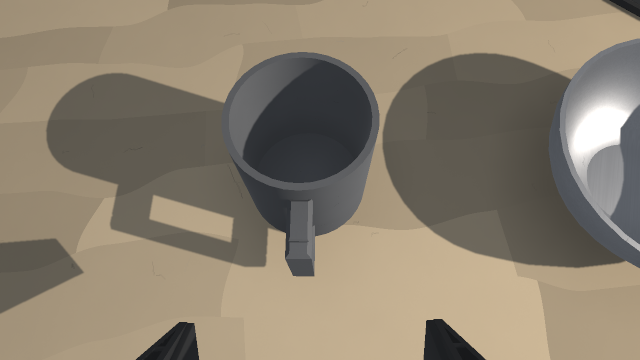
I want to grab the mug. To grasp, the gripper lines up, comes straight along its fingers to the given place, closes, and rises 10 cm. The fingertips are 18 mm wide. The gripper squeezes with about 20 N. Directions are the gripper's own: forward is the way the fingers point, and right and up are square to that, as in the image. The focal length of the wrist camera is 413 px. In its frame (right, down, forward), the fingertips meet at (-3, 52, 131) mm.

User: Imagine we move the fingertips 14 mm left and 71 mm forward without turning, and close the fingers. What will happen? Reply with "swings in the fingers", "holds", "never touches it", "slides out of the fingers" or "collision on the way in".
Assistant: holds
